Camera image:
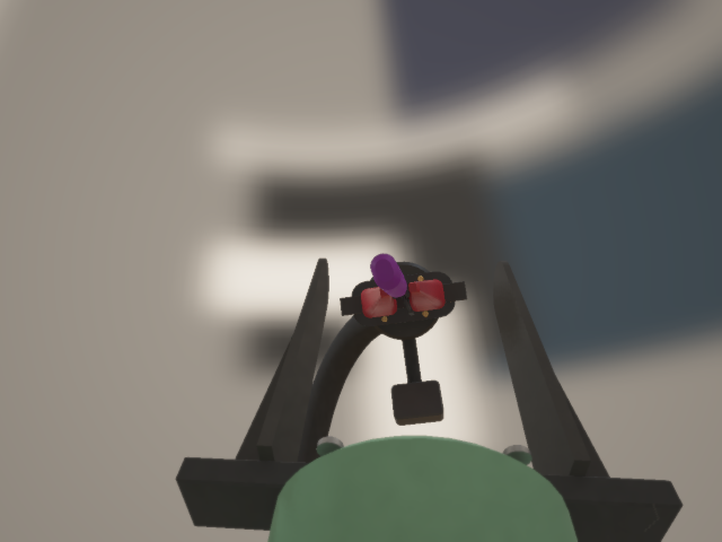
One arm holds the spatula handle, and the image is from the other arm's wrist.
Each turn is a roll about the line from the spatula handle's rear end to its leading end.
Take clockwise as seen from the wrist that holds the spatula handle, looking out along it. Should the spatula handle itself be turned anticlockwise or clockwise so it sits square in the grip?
Anticlockwise
